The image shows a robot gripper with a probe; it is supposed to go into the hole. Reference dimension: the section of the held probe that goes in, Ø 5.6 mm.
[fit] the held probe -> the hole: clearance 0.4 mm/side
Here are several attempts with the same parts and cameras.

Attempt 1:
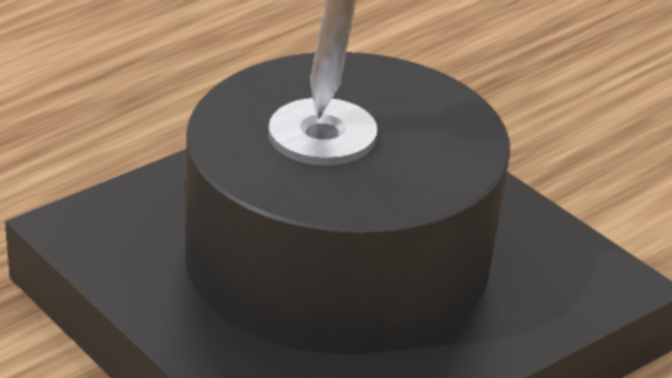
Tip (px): (318, 117)
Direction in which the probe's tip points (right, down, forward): [-0.07, 0.65, 0.75]

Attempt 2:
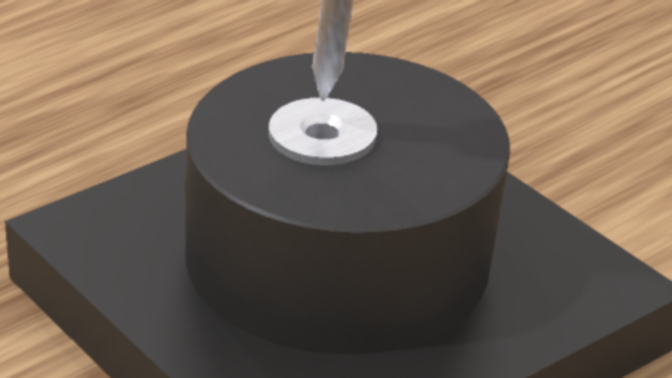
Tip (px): (322, 99)
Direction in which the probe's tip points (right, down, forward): [-0.01, 0.54, 0.84]

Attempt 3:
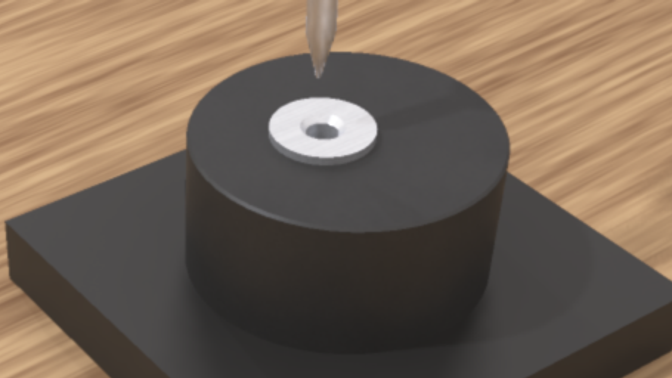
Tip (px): (318, 77)
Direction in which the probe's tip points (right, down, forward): [0.01, 0.86, 0.50]

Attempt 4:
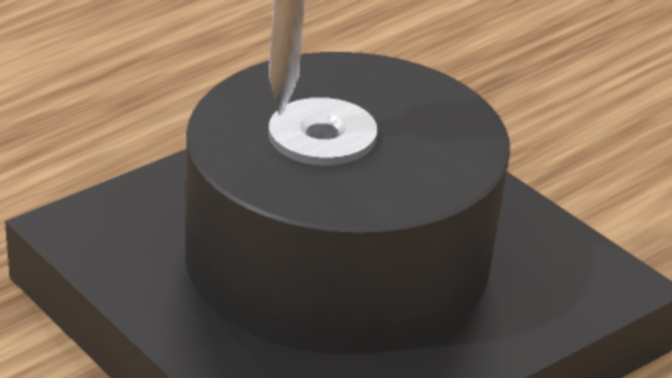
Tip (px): (280, 114)
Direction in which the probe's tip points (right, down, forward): [0.00, 0.73, 0.68]

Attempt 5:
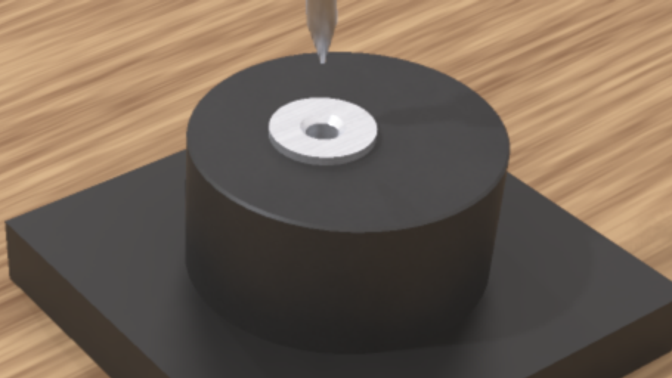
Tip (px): (323, 62)
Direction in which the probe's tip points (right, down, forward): [0.11, 0.71, 0.70]

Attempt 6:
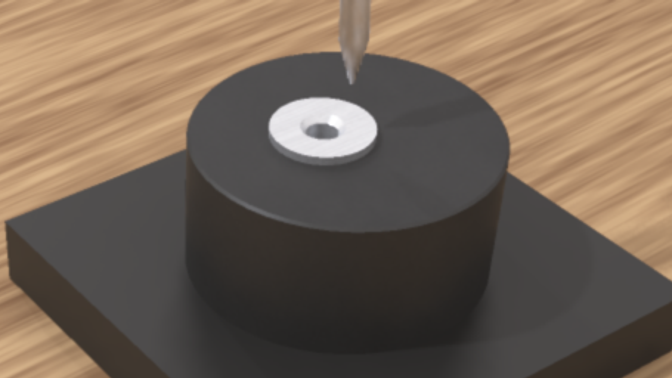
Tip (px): (351, 83)
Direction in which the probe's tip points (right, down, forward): [0.03, 0.84, 0.55]

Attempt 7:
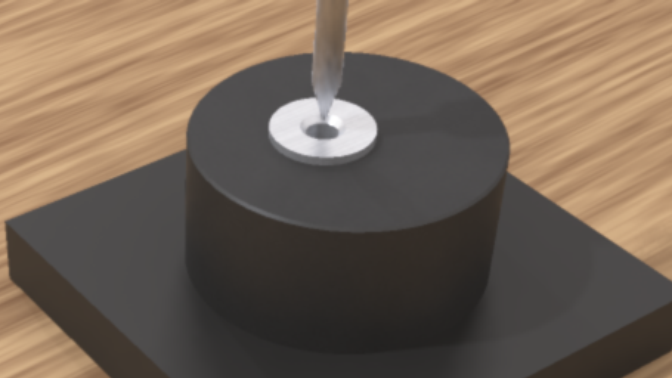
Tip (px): (323, 119)
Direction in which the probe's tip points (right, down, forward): [0.01, 0.73, 0.69]

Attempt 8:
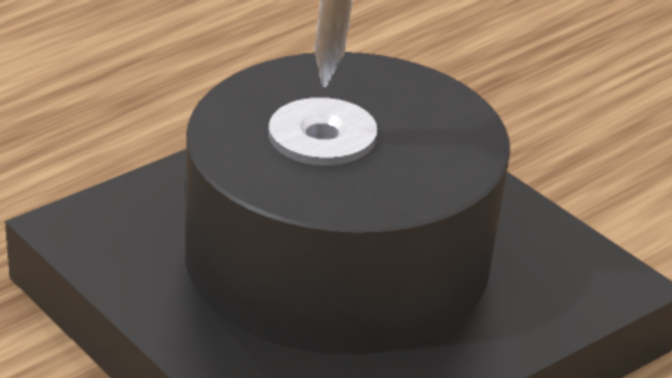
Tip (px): (324, 85)
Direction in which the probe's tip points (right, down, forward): [-0.02, 0.62, 0.78]
